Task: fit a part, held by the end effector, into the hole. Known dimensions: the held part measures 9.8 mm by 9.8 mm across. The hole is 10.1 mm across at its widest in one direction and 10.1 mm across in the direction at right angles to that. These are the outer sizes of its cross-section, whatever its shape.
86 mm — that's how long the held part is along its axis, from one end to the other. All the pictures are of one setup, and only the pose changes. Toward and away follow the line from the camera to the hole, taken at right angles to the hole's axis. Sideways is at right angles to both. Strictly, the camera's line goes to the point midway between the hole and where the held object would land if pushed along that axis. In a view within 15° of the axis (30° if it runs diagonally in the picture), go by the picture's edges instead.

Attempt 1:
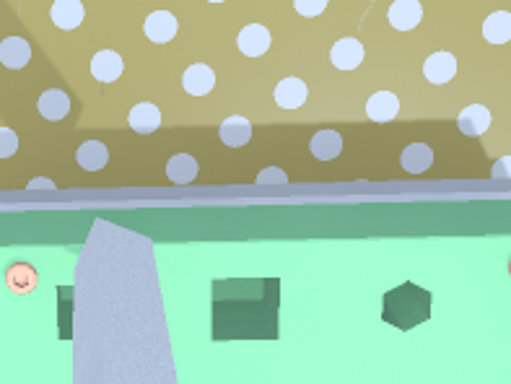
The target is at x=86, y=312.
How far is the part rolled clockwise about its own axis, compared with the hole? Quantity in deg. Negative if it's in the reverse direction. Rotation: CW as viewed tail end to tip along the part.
+24
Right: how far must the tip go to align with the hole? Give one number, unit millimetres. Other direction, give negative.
-5
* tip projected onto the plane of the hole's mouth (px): x=111, y=245

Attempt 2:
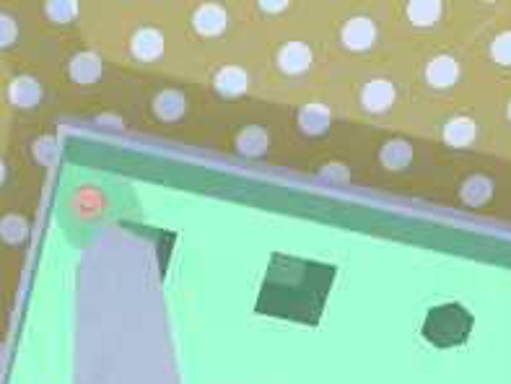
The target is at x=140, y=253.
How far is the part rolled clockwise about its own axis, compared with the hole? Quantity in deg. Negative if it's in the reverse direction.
+12
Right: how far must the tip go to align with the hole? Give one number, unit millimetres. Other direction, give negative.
+4
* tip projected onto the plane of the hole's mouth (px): x=113, y=245

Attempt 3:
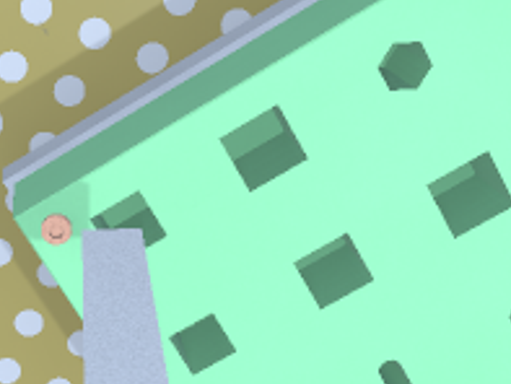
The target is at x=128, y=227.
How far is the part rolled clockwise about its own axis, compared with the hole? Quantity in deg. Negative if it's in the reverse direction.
+30
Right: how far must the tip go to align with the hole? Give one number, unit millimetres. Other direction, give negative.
+4
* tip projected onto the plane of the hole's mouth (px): x=105, y=227

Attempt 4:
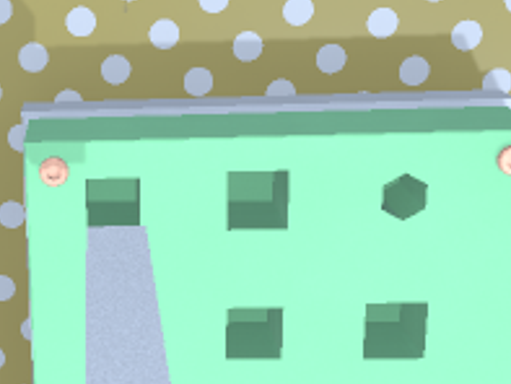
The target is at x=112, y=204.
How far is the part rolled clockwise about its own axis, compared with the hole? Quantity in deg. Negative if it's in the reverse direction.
0
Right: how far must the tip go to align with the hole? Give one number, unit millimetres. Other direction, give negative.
0
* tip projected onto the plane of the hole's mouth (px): x=112, y=204

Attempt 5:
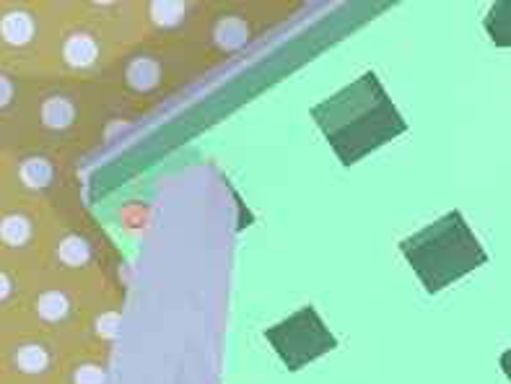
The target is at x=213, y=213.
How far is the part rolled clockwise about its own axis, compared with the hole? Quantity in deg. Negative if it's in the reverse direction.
+7
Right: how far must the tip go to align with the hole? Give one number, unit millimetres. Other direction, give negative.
+1
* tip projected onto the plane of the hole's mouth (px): x=196, y=189

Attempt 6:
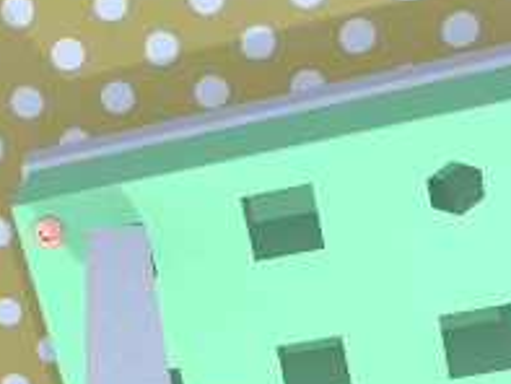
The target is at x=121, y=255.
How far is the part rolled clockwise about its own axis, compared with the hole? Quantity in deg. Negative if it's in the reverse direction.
+13
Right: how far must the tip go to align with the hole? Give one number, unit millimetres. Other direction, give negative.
+1
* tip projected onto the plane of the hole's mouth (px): x=118, y=246

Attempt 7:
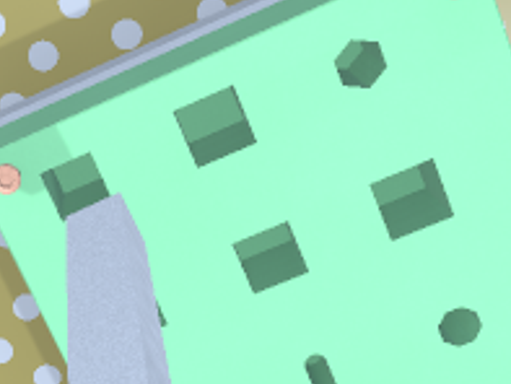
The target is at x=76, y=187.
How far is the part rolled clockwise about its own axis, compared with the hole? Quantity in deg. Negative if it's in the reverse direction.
-2
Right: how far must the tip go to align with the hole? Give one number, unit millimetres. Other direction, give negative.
-5
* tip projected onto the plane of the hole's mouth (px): x=103, y=191

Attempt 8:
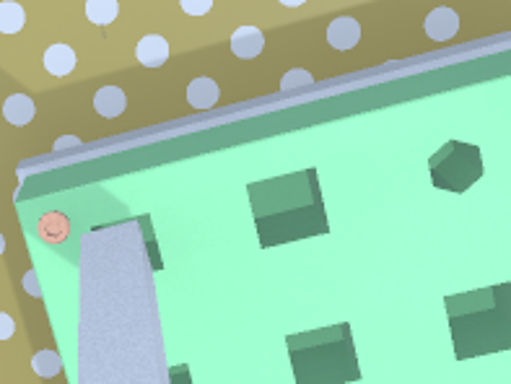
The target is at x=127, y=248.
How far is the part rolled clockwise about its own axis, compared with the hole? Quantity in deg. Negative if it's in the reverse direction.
0
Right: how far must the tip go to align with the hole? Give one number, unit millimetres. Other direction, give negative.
+2
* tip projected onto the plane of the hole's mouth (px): x=117, y=248
